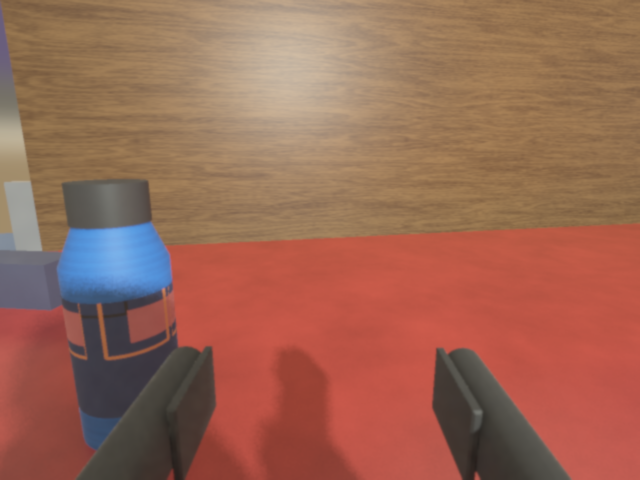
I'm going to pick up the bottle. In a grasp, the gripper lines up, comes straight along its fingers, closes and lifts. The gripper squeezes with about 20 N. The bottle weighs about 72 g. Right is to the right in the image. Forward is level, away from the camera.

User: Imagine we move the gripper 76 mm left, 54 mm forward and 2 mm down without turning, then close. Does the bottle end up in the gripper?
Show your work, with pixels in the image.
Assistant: Open fingertips: (67, 305) and (211, 306)
Their height above the table: 48 mm
Way in: clear.
The fingers overlap it by 26 mm from their tips.
Width at the pads: 38 mm
Once gripped, the pads press on it head-on.
Weight: about 72 g
Center of mass: (124, 320)
The pads can hold that.
Answer: Yes.
